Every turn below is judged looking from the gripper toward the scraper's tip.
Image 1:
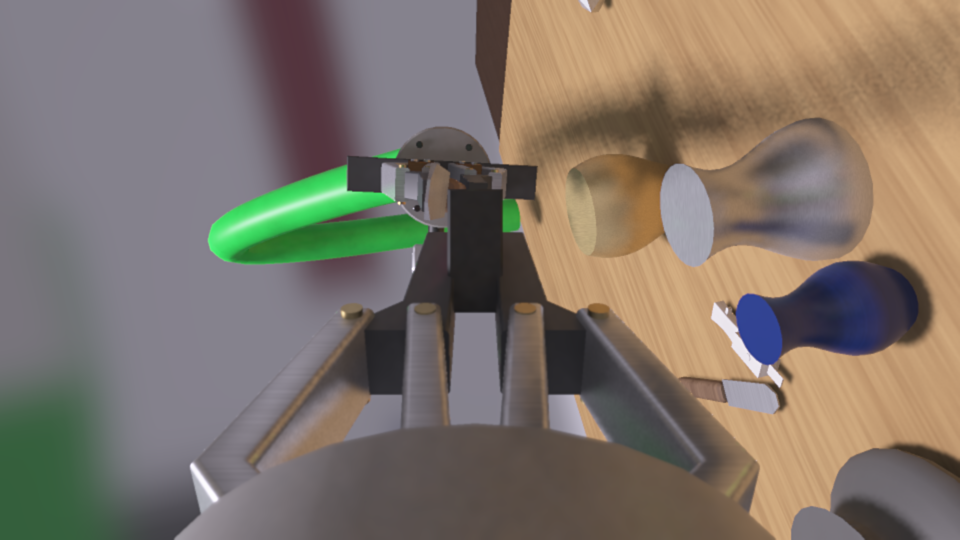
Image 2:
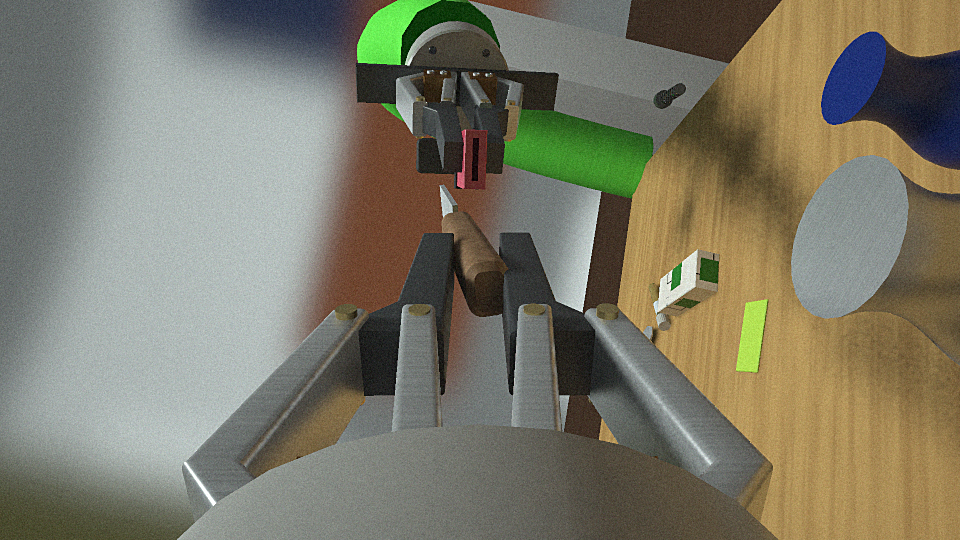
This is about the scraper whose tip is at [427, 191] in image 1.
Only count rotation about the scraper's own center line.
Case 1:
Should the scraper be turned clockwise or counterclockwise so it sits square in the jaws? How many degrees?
Clockwise, 5°
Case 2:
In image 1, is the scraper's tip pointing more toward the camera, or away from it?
Toward
